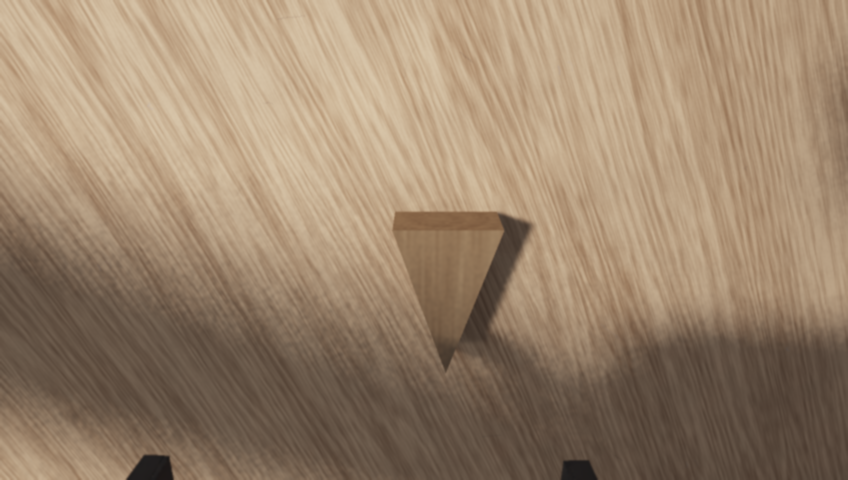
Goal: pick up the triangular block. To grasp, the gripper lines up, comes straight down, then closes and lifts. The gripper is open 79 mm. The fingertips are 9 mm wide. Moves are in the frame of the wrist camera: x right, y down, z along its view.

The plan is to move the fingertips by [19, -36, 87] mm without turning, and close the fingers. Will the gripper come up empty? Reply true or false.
false

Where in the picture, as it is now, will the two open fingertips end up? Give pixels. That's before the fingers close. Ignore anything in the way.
[336, 272] and [553, 276]

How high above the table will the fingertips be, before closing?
15 mm

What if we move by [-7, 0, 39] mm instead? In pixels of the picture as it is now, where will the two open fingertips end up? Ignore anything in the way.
[213, 412] and [500, 416]
